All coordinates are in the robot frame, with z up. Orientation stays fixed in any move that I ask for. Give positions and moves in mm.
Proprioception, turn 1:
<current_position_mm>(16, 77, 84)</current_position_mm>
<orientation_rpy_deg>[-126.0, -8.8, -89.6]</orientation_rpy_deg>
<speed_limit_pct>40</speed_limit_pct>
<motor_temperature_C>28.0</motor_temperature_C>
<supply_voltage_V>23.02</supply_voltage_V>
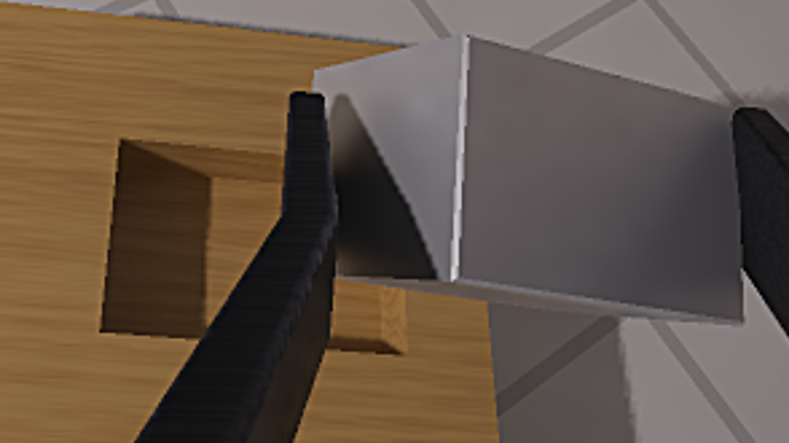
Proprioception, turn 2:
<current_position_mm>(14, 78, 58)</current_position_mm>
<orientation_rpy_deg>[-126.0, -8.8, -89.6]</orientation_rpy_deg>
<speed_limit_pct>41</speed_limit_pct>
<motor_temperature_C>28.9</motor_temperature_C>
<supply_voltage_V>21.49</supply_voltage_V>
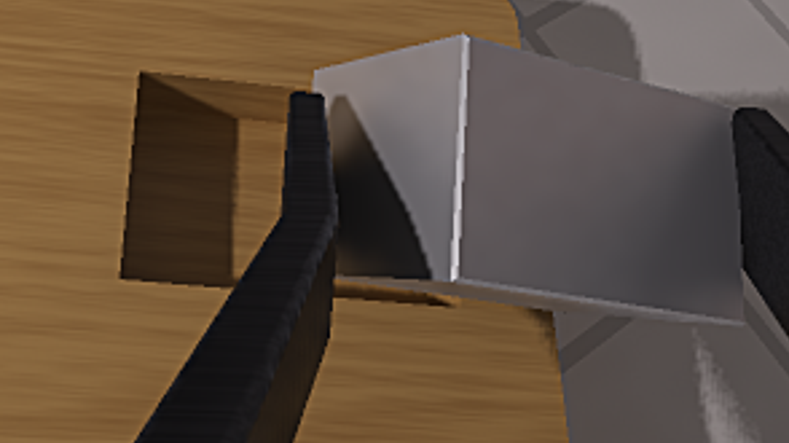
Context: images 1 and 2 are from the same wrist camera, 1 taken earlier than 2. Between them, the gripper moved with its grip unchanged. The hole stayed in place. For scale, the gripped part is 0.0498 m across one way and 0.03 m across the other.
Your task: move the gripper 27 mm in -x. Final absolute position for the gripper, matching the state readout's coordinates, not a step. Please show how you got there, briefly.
Now at (14, 78, 58)
Move by (-27, 0, 0)
x: 14 - 27 = -13
y: 78 + 0 = 78
z: 58 + 0 = 58
Final answer: (-13, 78, 58)

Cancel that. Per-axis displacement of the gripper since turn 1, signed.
(-2, 1, -26)

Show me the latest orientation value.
[-126.0, -8.8, -89.6]
